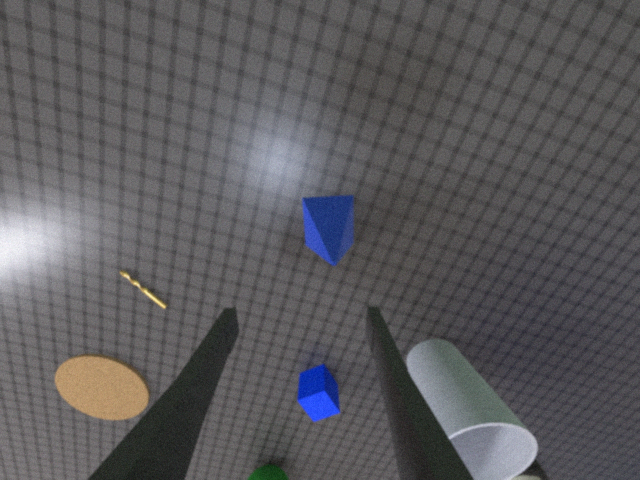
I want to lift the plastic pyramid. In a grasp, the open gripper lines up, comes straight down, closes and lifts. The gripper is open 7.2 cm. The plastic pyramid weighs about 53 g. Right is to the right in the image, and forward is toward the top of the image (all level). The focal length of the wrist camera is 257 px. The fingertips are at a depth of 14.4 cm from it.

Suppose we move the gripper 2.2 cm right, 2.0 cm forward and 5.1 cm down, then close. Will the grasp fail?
No

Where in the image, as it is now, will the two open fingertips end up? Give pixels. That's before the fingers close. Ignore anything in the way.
(285, 250) and (385, 249)

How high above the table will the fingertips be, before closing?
5.1 cm

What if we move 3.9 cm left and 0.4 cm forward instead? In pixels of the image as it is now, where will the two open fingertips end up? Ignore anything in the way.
(166, 314) and (296, 312)

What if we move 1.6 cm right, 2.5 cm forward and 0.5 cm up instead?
(261, 286) and (403, 284)

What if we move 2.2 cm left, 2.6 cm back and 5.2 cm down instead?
(233, 304) and (325, 303)

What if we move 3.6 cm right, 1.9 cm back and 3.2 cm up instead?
(298, 396) and (450, 394)
